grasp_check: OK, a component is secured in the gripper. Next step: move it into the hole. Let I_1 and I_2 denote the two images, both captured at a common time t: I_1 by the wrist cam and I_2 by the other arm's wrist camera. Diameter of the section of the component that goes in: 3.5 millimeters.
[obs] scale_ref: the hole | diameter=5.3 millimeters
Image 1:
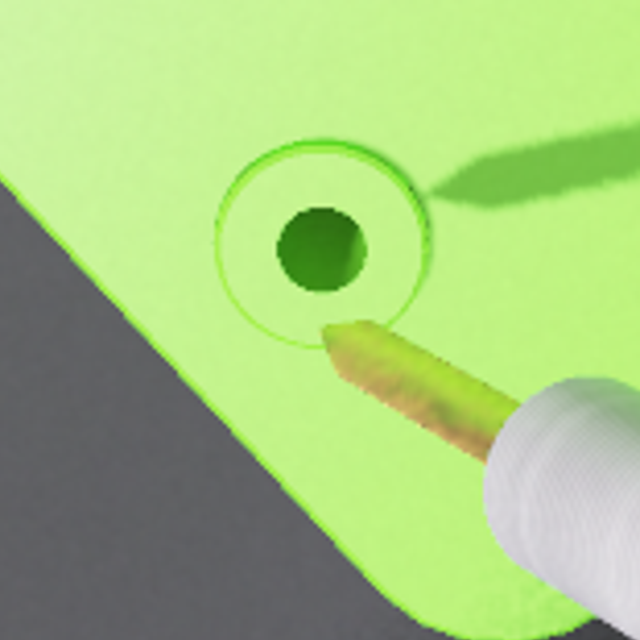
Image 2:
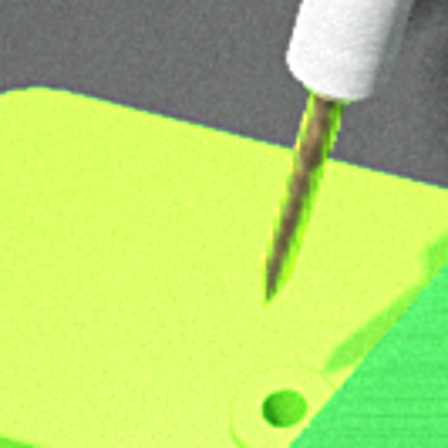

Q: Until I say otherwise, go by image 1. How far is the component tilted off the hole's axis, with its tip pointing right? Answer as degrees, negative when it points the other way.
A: -22
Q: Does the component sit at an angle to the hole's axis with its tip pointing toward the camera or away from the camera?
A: Away
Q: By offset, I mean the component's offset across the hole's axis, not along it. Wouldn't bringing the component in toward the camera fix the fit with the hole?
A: No
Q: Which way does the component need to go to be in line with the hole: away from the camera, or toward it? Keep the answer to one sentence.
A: It needs to go away from the camera.
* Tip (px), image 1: [323, 330]
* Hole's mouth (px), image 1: [322, 250]
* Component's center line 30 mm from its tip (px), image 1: [565, 469]
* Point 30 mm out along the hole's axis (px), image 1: [326, 402]
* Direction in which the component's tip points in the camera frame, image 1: [-0.55, -0.25, 0.80]
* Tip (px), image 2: [265, 305]
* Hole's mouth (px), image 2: [284, 408]
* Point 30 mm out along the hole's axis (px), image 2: [258, 246]
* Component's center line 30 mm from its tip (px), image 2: [333, 80]
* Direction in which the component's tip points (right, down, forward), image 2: [-0.32, 0.77, 0.56]
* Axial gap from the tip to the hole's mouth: 19.0 mm
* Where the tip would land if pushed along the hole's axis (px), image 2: [281, 404]
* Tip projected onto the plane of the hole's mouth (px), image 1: [321, 239]
